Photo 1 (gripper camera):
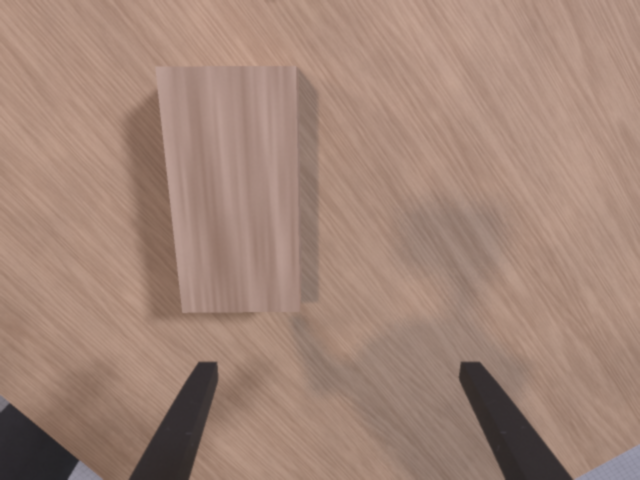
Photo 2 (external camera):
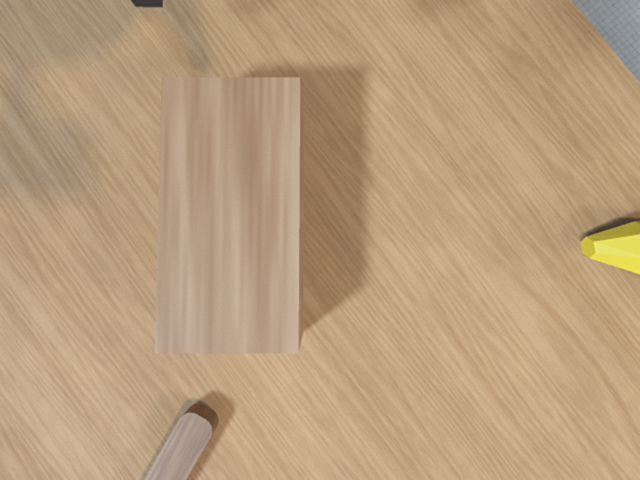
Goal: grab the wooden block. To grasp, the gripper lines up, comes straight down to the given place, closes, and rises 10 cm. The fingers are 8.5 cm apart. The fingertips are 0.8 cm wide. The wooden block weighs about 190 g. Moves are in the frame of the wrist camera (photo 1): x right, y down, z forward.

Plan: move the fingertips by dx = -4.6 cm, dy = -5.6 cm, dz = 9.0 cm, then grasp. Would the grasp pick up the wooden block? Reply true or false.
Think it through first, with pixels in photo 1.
Open fingertips: [170, 220] and [326, 221]
Their height above the table: 1.4 cm
Way in: clear.
The fingers overlap it by 3.0 cm from their tips.
Width at the pads: 5.9 cm
Once gripped, the pads press on it head-on.
Weight: about 190 g
Center of mass: [240, 189], 1.9 cm horizontally from the middle of where it's gripped
The pads can hold that.
Answer: true

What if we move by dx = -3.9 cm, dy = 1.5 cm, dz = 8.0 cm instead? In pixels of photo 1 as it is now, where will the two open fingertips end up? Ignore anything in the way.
[176, 355] and [339, 355]

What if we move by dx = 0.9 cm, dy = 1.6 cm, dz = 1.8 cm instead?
[250, 398] and [467, 397]

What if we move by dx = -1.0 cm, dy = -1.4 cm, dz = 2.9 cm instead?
[208, 315] and [414, 315]

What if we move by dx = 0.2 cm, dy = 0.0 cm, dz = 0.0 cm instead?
[223, 369] and [465, 369]

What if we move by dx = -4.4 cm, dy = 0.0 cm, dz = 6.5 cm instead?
[157, 332] and [331, 332]

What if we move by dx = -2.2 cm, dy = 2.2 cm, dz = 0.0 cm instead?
[154, 433] and [397, 431]
